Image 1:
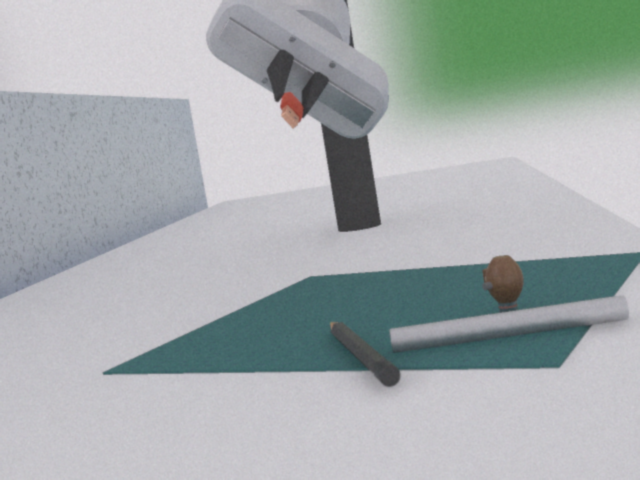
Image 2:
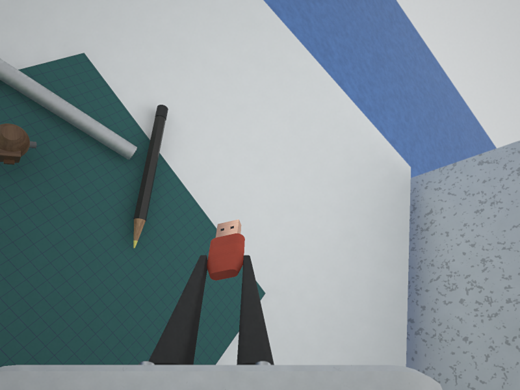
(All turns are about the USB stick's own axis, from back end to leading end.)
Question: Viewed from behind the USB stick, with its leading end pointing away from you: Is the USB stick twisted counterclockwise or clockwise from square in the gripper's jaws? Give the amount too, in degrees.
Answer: 16° counterclockwise
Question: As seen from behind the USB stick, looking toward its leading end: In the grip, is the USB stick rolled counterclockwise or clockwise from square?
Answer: counterclockwise
